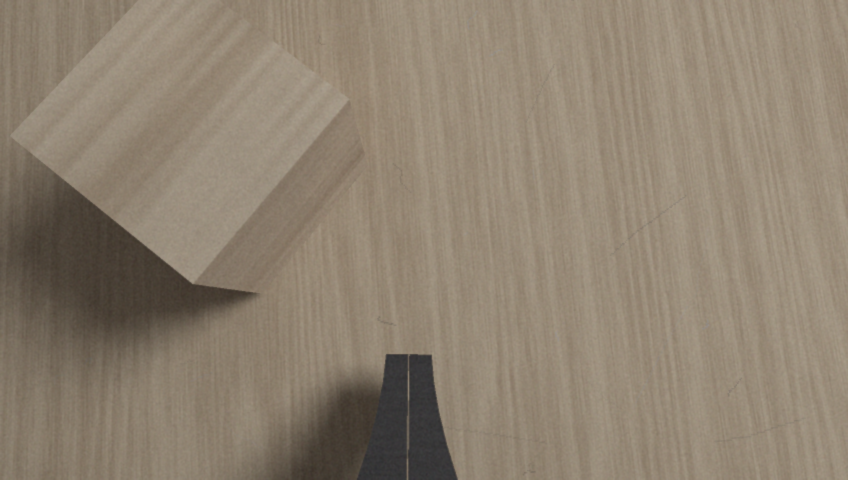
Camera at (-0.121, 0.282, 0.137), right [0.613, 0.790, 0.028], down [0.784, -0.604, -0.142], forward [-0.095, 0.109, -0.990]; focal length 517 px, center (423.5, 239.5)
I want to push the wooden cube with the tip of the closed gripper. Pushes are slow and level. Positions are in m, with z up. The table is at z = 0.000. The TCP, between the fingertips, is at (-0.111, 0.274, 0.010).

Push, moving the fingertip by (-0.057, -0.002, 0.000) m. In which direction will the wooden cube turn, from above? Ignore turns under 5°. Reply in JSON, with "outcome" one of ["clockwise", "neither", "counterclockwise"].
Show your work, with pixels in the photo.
The push goes from (408, 369) to (262, 191).
In the photo, it goes mostly up.
The center of mass is at (224, 153). Projected to the push's height, it's at (241, 168).
The push's line passes through the center of mass.
Pushing up, through the center of mass, slides it with almost no turn.
Answer: {"outcome": "neither"}

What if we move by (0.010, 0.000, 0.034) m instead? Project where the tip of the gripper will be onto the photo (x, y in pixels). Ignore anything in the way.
(443, 437)

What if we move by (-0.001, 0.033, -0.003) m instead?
(507, 284)
